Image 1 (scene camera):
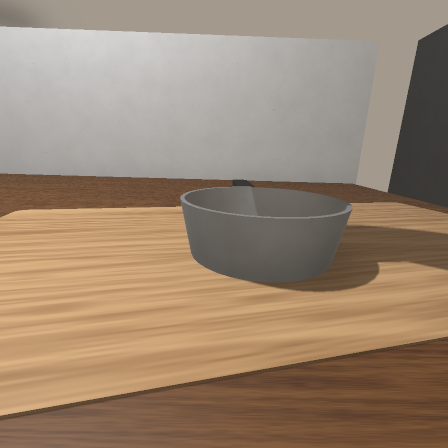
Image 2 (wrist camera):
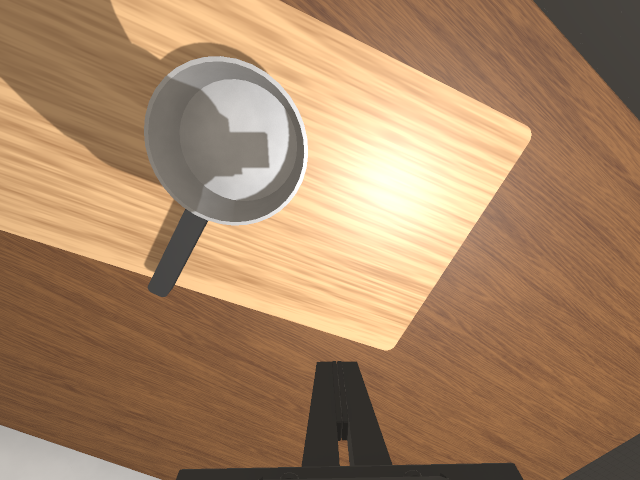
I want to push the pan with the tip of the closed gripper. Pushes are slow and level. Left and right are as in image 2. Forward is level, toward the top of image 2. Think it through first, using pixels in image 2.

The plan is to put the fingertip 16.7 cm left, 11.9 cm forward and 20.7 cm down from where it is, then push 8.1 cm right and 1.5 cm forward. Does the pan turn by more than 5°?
Center of mass: [232, 153]
Path: [142, 98] to [228, 80]
Looking along the push, its line passes 6.2 cm left of the center of mass.
Pushing on the left turns it clockwise.
Answer: Yes.
